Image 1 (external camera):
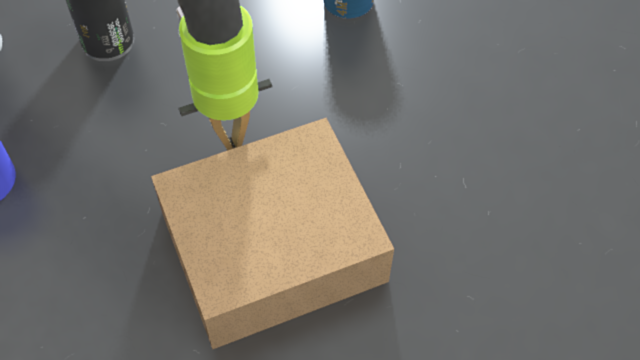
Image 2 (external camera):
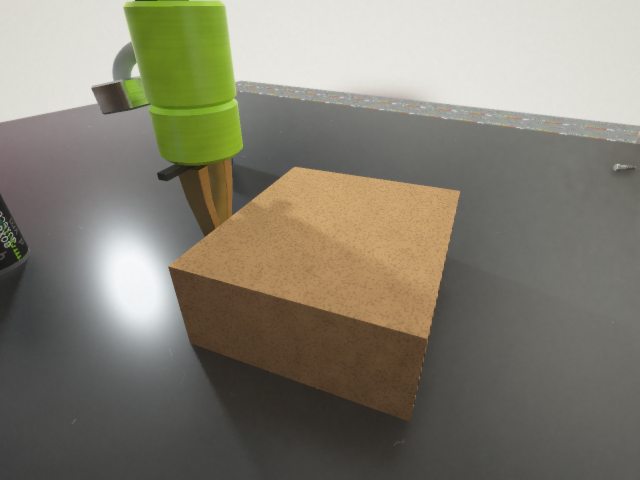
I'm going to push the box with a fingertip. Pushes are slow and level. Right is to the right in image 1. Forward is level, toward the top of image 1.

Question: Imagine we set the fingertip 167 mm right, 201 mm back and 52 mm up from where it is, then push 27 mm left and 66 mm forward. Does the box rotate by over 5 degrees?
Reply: Yes
